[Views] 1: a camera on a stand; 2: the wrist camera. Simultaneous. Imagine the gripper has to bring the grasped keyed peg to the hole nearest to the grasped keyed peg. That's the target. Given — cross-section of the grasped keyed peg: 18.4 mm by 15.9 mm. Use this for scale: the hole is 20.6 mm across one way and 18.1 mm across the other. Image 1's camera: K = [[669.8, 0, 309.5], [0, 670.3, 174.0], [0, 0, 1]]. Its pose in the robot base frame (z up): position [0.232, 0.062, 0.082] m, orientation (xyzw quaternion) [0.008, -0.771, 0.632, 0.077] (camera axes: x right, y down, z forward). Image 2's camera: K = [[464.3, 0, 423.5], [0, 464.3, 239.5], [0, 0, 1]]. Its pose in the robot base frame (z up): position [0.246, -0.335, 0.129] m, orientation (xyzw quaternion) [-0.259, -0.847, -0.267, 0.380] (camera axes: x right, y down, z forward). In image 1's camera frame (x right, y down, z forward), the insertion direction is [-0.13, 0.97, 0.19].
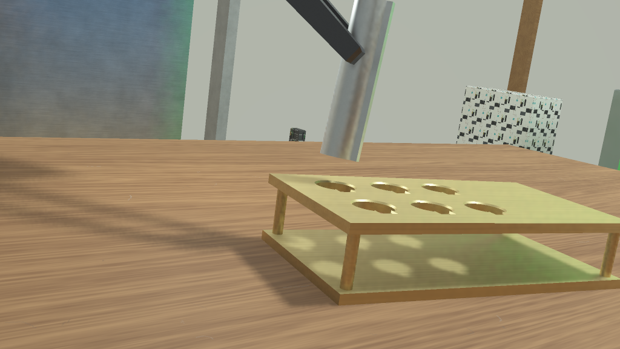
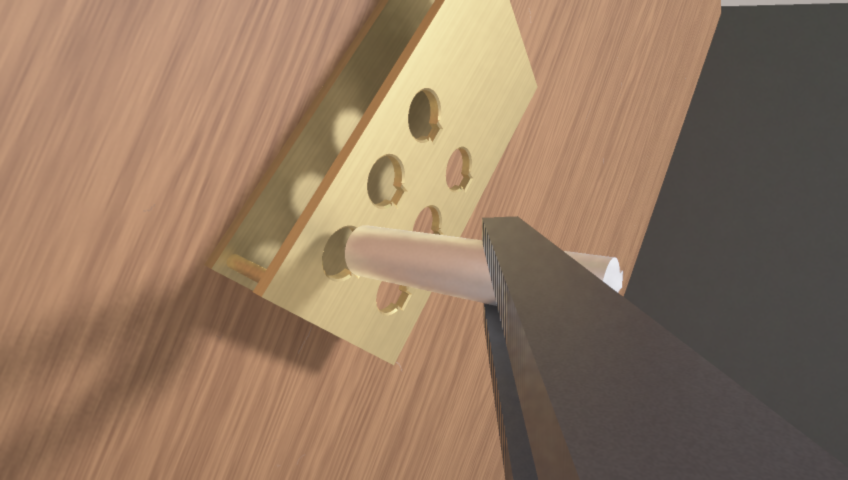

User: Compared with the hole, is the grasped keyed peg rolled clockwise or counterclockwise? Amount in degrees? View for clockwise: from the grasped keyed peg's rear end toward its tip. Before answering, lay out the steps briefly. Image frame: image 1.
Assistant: Across its tip, its midline runs from [318, 152] to [354, 161]
Matched to the hole, that would run from [327, 153] to [346, 159]
So it's rolled about 42° counterclockwise
So: Counterclockwise, 42°
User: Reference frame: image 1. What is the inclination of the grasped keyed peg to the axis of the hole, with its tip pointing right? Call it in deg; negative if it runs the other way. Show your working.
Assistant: Tip at [336, 156]
50 mm back along its center line: [360, 50]
If it were straight, that would be at [351, 48]
The difference has a component of 9.3 px right
At about 2.2 px/mm, that's 9.3 / 2.2 = 4.2 mm
Its rear end leans asin(4.2 / 50) = 5° that way, so its tip points left
So: -5
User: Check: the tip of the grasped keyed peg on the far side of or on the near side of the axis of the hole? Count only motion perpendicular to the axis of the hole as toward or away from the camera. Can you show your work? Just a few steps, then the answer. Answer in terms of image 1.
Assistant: Image 1: tip at [336, 156], hole at [335, 185]
Image 2: tip at [363, 250], hole at [344, 253]
Let g be the gap along the axis, d the offset away from image 1's camera, and s the offset to the right in image 1
s ≈ -1.4 mm
In image 1 it looks 13.2 mm out along the axis: 0.98 g + 0.2 d = 13.2
In image 2 it looks 4.9 mm out along the axis: 0.73 g - 0.52 d + 0.44 s = 4.9
Solving: g = 12.2 mm, d = 6.5 mm
So: Far side
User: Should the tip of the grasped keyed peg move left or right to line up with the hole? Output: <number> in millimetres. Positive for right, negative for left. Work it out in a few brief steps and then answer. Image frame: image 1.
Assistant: Tip at [336, 156], hole at [335, 185]
Gap along the axis ≈ 12.2 mm
Pushed straight in, it lands at [333, 182]
Its miss has a component of 3.1 px left
Scale that way ≈ 2.15 px/mm
Offset = 3.1 / 2.15 = 1.4 mm
So: 1.4
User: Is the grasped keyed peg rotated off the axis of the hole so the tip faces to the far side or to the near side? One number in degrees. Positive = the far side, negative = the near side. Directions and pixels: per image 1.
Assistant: -7
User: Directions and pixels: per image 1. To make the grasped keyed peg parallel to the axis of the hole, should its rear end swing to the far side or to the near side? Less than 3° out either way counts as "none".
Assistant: Near side
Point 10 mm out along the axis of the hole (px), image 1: [338, 164]
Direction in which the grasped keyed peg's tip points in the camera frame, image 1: [-0.22, 0.97, 0.08]
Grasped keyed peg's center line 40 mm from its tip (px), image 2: [475, 270]
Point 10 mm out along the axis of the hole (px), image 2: [366, 262]
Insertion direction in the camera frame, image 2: [-0.78, -0.25, 0.57]
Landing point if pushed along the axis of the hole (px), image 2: [336, 240]
